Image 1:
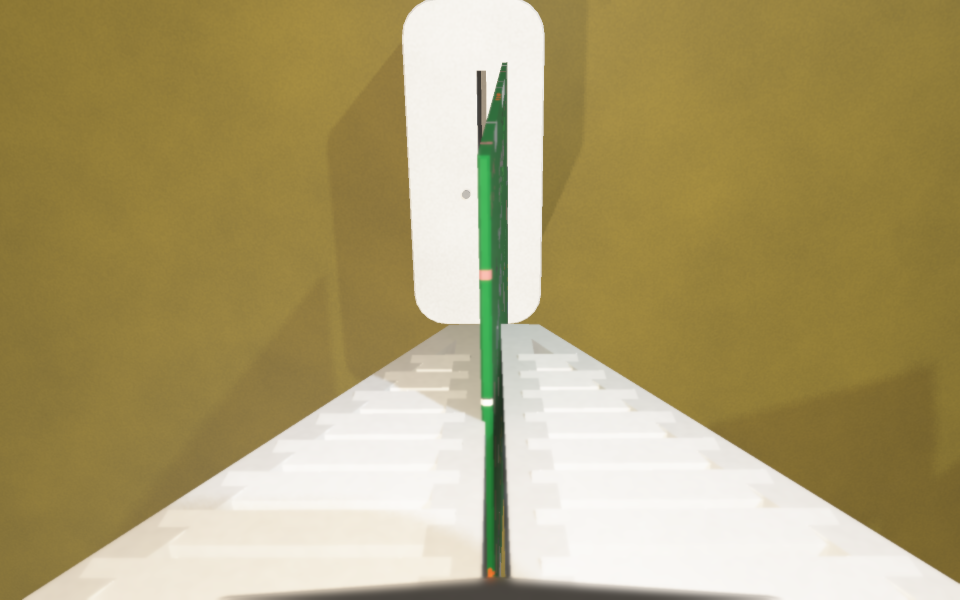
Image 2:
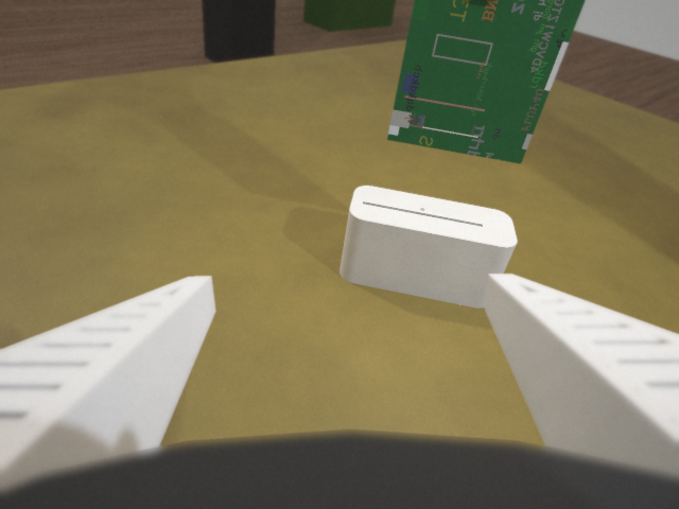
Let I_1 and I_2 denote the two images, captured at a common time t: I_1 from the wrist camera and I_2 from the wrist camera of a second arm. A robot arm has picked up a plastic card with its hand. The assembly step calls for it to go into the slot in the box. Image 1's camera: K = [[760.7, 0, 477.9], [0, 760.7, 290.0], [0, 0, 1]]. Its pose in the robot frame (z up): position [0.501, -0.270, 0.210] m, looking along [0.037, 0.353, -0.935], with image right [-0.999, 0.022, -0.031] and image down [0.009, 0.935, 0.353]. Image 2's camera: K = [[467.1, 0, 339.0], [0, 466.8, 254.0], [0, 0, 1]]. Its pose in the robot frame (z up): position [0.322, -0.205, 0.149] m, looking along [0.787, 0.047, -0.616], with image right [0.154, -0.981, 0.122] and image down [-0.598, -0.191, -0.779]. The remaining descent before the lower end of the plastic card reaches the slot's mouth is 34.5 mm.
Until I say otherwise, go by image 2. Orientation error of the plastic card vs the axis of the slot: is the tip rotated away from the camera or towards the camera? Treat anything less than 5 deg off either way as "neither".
neither
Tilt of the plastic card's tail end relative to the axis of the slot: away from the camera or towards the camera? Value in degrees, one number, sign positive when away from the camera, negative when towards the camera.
+1
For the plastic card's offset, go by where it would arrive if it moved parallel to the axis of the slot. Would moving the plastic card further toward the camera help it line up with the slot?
No
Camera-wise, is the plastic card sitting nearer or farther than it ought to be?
nearer
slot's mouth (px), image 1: (482, 194)
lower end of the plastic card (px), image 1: (505, 212)
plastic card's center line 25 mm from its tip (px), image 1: (502, 254)
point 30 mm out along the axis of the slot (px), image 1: (478, 230)
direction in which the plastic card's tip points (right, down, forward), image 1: [0.05, -0.36, 0.93]
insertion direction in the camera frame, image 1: [0.03, -0.35, 0.93]
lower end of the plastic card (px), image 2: (453, 151)
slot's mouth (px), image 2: (422, 214)
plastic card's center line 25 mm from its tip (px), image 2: (471, 89)
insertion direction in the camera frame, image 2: [-0.12, 0.78, 0.62]
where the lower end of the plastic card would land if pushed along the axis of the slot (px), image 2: (432, 222)
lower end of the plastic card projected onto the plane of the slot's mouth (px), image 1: (505, 173)
